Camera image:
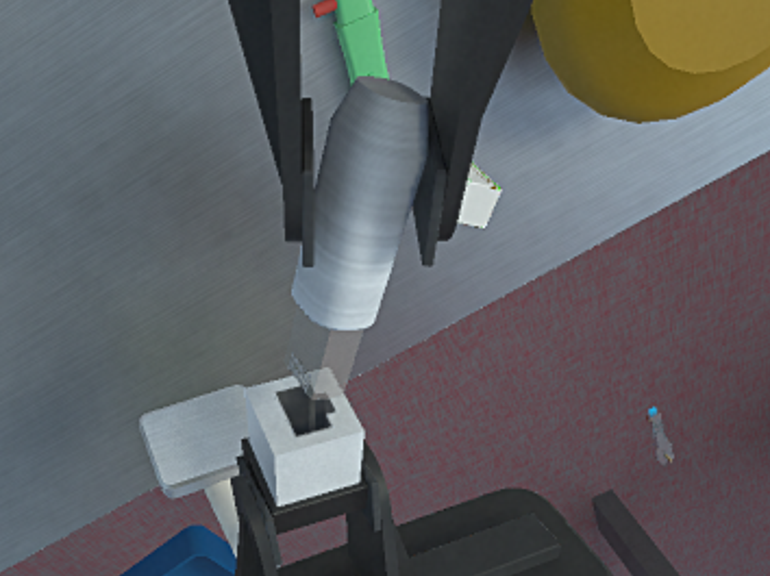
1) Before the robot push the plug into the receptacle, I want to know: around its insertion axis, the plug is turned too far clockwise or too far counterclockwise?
Too far counterclockwise

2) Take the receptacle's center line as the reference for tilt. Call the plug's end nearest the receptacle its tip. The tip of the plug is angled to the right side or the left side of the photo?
It is angled to the left side.

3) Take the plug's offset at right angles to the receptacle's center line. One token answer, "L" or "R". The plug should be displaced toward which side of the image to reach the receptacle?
L

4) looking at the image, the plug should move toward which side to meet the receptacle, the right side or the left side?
the left side

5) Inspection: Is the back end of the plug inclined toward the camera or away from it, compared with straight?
The back end is inclined 10° away from the camera.

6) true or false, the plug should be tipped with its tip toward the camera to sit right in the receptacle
false

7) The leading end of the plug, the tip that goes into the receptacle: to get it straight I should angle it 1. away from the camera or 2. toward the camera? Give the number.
1
